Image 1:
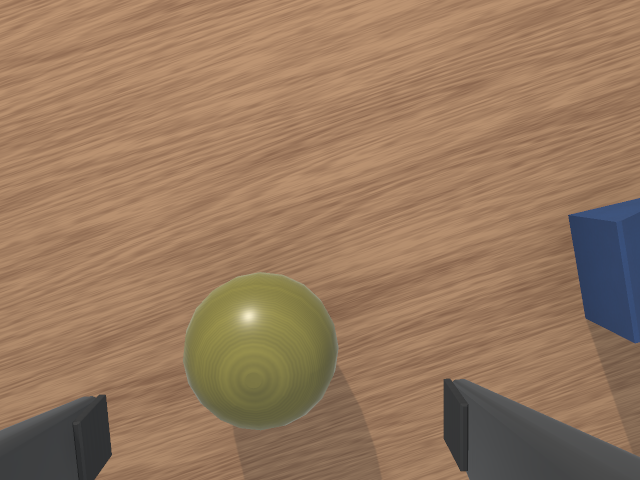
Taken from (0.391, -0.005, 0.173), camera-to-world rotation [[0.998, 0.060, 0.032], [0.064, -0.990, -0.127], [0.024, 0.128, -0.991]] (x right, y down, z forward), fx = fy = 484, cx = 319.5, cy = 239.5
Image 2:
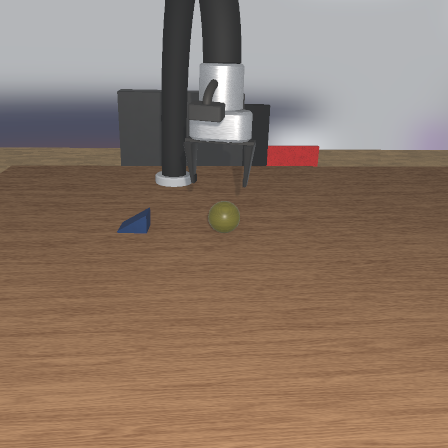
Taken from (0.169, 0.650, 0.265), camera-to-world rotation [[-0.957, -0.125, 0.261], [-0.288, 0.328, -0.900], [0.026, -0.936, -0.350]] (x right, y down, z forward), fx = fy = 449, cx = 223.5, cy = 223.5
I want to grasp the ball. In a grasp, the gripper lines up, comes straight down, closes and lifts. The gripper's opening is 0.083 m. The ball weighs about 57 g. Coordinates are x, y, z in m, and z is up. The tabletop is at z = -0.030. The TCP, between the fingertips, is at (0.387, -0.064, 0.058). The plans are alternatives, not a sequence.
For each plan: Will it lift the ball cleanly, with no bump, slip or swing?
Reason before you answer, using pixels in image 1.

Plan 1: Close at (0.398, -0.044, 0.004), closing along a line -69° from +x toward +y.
Open fingertips: (287, 176) and (356, 393)
Their height above the table: 0.034 m
Way in: clear.
The fingers overlap it by 0.013 m from their tips.
They only catch its edge, so the first finger pushes it aside.
Answer: No

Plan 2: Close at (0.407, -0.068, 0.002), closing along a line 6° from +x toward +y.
Open fingertips: (230, 359) and (455, 349)
Their height above the table: 0.032 m
Way in: a finger hits the ball at (217, 378).
Answer: No

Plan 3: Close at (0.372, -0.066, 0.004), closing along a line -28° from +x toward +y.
Open fingertips: (143, 287) and (343, 401)
Their height above the table: 0.034 m
Way in: clear.
The fingers overlap it by 0.023 m from their tips.
Width at the pads: 0.054 m
Once gripped, the pads press on it about 10° from head-on.
Weight: about 57 g
Center of mass: (262, 348), 0.000 m horizontally from the middle of where it's gripped
The pads can hold that.
Answer: Yes
